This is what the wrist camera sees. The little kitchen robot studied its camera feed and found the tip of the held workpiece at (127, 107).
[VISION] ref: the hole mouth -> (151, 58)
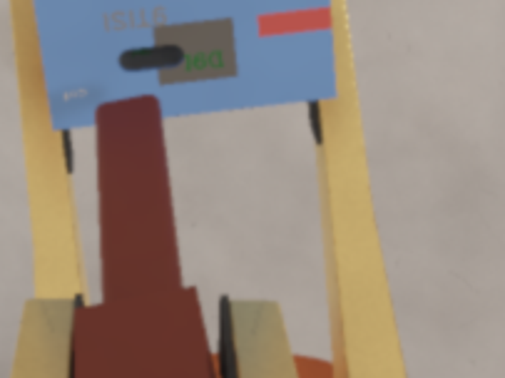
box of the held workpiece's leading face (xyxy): [99, 96, 155, 117]
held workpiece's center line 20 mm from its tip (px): (134, 195)
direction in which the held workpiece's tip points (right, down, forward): [-0.03, -0.33, 0.94]
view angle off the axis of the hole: 29°
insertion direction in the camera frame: [-0.03, -0.36, 0.93]
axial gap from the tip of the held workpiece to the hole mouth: 7 mm
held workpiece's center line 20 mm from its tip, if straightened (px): (135, 200)
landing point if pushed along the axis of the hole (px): (125, 77)
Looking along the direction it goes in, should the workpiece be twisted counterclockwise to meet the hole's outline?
No.
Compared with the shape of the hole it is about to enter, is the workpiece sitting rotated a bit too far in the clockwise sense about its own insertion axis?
No
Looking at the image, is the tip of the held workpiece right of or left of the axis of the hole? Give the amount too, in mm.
4 mm left
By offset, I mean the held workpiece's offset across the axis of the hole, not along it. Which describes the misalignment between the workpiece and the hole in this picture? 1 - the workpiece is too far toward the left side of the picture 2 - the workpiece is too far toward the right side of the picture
1
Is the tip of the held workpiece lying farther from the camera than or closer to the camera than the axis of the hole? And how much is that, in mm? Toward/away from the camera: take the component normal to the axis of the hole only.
2 mm farther
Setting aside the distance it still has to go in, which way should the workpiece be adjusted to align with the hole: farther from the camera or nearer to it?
Nearer
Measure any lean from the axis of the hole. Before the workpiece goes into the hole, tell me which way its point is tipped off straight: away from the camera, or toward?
Away
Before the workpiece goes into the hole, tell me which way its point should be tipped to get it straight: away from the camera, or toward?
Toward
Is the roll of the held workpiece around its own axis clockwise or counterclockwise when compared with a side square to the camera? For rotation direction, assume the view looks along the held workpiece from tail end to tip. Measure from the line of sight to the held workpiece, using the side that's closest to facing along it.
counterclockwise
